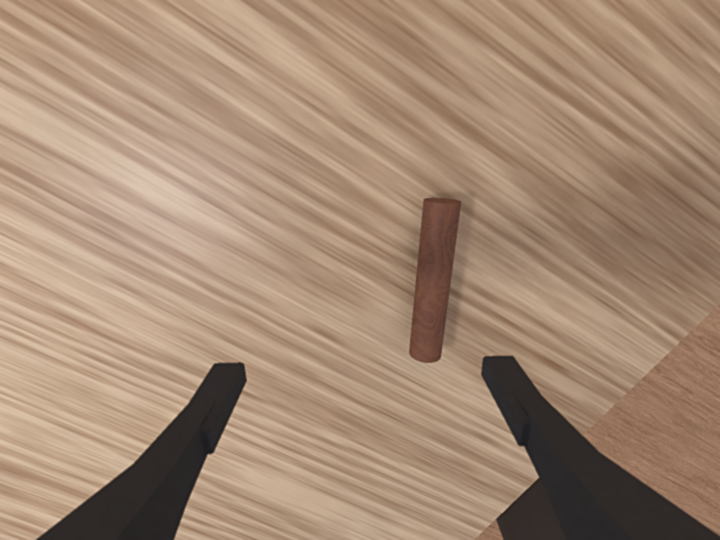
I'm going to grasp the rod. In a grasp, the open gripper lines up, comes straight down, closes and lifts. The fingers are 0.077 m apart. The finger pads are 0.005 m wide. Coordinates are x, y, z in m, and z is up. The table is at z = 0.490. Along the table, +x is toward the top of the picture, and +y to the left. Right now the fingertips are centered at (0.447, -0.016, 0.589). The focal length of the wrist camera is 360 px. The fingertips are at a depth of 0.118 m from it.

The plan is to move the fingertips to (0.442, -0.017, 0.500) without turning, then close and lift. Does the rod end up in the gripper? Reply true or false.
false

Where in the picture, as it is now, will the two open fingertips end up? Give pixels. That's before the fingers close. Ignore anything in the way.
(293, 285) and (430, 281)

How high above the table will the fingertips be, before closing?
0.010 m

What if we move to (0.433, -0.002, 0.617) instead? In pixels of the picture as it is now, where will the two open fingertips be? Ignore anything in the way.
(167, 480) and (457, 473)

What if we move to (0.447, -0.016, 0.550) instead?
(272, 317) and (452, 312)

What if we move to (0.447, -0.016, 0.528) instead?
(282, 296) and (440, 292)

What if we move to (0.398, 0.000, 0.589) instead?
(215, 483) and (421, 478)

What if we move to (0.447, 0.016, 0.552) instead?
(193, 320) and (376, 315)

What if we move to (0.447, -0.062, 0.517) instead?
(374, 287) and (524, 284)

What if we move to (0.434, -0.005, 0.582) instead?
(224, 391) and (440, 385)

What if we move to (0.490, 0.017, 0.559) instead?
(164, 223) and (376, 218)
